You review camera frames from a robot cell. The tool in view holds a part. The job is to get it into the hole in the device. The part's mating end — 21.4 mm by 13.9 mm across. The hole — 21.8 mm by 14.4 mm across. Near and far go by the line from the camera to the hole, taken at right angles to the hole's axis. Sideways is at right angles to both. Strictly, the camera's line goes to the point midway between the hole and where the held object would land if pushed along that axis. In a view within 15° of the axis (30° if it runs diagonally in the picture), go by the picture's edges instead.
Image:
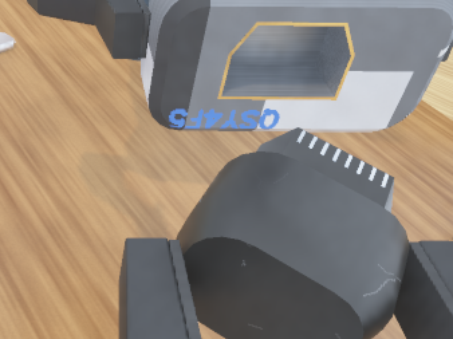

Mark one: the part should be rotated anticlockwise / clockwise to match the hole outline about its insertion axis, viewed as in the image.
anticlockwise

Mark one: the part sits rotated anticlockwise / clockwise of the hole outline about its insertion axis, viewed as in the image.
clockwise

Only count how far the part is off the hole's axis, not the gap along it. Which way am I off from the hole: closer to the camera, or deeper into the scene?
Deeper into the scene.

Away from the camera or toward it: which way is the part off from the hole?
away

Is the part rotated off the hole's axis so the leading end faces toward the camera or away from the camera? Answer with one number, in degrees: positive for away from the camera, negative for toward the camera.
+23

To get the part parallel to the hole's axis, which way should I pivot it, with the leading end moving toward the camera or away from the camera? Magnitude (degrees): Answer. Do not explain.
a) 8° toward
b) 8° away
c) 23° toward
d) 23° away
c

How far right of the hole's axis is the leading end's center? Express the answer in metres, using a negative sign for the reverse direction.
-0.005

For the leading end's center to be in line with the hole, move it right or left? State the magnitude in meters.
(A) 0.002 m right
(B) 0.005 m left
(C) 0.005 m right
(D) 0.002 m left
C

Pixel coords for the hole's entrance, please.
(288, 62)

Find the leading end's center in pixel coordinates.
(319, 184)

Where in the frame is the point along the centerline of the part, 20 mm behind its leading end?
(283, 260)

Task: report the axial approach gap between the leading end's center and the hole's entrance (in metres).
0.031

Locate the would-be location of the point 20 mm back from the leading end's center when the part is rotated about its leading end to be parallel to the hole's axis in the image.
(368, 281)

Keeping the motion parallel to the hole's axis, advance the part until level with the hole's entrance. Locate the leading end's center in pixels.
(267, 81)
